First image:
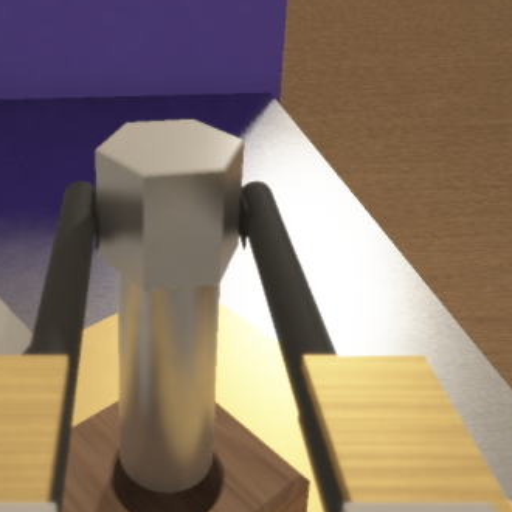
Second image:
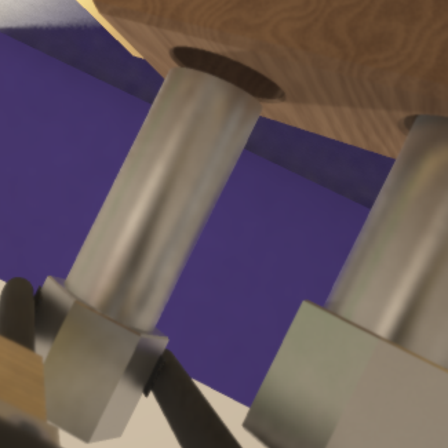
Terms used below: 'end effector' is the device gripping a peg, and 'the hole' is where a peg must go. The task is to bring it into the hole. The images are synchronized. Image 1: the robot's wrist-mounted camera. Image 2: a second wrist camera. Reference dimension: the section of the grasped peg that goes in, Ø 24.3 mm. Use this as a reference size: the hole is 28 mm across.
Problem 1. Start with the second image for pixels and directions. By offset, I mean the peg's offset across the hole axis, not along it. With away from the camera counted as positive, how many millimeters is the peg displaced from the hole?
3.8 mm
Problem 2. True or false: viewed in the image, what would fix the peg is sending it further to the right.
True
